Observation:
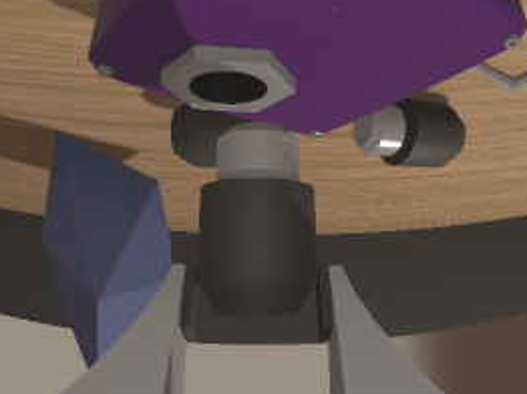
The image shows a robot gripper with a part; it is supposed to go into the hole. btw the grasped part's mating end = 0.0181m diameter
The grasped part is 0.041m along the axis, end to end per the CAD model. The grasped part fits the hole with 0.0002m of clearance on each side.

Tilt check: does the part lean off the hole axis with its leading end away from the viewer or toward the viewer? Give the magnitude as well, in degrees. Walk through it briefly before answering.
If it were straight, the part would be seen about 70° from end-on
It's seen about 70° from end-on
Its tail end leans 70 - 70 = 0°
=> 0°

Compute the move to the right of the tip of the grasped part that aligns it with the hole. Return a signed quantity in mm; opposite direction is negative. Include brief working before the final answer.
Leading end at (257, 131), hole at (228, 88)
Gap along the axis ≈ 10.2 mm
Pushed straight in, it lands at (258, 91)
Its miss has a component of 30.1 px to the right
Scale that way ≈ 4.27 px/mm
Offset = 30.1 / 4.27 = 7.0 mm
=> -7.0

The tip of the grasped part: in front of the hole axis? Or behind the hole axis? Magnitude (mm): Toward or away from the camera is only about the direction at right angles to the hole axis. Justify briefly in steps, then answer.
Leading end at (257, 131), hole at (228, 88)
Gap along the axis ≈ 10.2 mm
Pushed straight in, it lands at (258, 91)
Its miss has a component of 1.7 px away from the viewer
Scale that way ≈ 1.76 px/mm
Offset = 1.7 / 1.76 = 1.0 mm
=> Behind, 1.0 mm

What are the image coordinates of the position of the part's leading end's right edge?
(285, 132)

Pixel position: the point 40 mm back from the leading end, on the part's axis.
(257, 309)

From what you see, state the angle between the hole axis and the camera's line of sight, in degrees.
65°

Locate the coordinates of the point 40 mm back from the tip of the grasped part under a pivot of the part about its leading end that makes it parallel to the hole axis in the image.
(256, 309)
